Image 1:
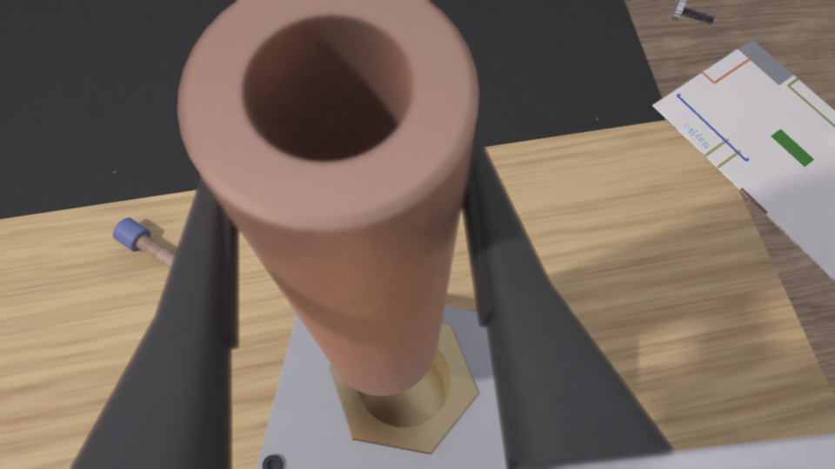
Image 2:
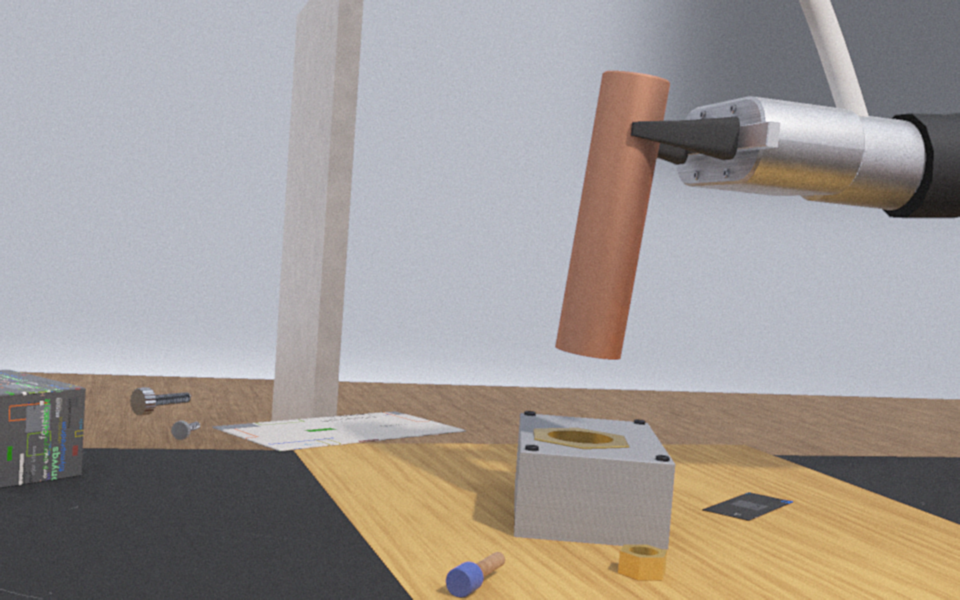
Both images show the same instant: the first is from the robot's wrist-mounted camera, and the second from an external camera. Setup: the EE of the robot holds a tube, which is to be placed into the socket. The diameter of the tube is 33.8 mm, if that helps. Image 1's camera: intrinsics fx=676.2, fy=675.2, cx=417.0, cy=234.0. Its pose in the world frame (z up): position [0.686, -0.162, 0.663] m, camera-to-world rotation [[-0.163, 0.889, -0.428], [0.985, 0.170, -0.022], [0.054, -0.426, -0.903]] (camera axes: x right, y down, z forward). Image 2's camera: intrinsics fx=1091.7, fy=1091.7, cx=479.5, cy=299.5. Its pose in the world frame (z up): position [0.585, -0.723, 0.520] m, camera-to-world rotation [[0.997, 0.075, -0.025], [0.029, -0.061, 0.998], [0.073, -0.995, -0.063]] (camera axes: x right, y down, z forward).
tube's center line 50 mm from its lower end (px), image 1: (373, 296)
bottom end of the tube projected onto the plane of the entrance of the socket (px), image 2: (580, 439)
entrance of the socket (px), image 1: (403, 379)
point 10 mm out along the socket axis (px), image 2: (581, 417)
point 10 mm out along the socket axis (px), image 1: (404, 372)
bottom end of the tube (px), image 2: (587, 352)
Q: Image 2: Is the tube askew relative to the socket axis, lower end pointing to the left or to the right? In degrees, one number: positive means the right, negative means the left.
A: -5
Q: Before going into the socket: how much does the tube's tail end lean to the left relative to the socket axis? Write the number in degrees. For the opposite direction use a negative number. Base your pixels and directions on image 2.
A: -5
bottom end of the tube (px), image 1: (382, 339)
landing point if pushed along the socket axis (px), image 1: (381, 374)
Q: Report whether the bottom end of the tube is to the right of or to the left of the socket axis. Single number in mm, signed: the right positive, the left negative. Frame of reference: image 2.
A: 0.3
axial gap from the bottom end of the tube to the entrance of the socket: 44.7 mm
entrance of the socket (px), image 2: (580, 436)
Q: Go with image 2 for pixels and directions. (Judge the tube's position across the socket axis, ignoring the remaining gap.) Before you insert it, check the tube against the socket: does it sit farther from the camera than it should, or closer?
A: Closer
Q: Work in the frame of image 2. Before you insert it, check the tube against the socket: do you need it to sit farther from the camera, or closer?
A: Farther
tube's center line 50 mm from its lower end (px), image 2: (604, 255)
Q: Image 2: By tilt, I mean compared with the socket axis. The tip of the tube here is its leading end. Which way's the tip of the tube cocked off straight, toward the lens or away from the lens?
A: Away
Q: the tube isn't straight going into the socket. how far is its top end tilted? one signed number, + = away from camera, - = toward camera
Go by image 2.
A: -2°
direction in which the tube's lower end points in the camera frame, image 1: [0.00, 0.35, 0.94]
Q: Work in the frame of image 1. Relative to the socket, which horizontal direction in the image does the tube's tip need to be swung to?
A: Left
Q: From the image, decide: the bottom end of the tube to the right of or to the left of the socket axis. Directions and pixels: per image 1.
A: left
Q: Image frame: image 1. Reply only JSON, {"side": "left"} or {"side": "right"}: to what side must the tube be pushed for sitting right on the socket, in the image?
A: {"side": "right"}
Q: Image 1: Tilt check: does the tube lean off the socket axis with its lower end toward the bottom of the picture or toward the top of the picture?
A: up
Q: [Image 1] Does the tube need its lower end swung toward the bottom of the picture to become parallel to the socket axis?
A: yes
